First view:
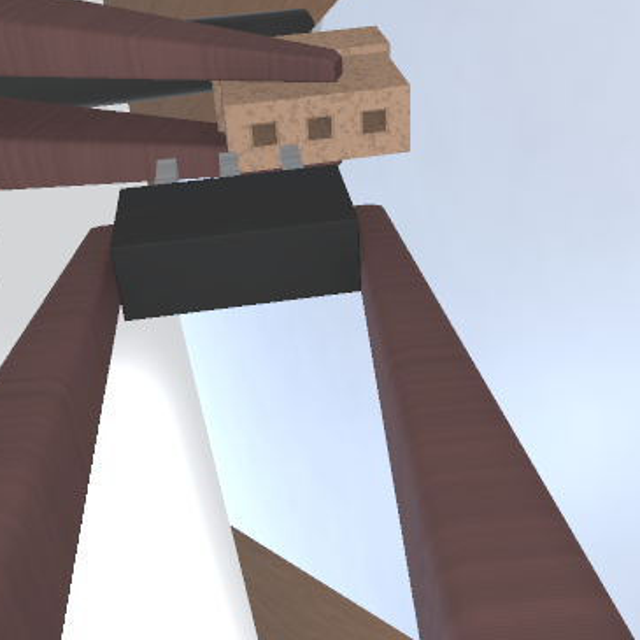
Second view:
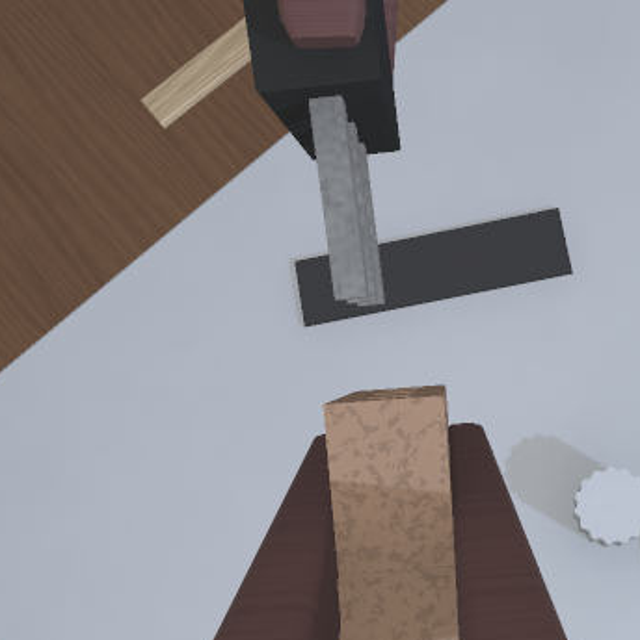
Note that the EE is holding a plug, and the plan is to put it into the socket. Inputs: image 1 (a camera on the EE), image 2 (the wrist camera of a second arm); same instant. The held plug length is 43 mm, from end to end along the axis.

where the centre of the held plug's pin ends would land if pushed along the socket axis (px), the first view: (224, 135)
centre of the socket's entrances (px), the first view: (320, 129)
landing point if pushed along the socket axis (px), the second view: (371, 401)
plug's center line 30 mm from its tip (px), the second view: (331, 56)
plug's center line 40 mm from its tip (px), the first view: (239, 262)
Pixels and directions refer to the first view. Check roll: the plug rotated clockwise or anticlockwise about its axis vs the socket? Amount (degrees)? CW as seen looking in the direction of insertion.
0°
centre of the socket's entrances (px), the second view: (393, 393)
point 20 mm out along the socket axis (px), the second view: (382, 260)
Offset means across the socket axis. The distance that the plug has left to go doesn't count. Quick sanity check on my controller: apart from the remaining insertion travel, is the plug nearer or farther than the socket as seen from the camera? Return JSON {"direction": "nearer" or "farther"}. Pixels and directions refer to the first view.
{"direction": "nearer"}
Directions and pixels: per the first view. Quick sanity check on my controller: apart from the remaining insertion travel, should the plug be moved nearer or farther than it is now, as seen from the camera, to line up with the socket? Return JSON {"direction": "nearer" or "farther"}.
{"direction": "farther"}
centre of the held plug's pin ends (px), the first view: (228, 160)
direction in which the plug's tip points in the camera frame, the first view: [-0.13, -0.45, 0.88]
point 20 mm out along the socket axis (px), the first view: (337, 170)
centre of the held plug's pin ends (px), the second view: (363, 302)
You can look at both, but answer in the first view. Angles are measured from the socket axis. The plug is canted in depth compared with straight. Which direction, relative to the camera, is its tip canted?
Away from the camera
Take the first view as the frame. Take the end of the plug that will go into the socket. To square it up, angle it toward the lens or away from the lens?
Toward the lens
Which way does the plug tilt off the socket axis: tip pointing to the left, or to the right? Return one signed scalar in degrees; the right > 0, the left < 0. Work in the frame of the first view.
1
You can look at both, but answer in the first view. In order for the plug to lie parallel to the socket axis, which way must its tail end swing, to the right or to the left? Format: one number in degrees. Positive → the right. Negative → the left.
1
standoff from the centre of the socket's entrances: 13 mm
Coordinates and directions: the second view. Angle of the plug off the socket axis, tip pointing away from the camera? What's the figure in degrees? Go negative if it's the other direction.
1
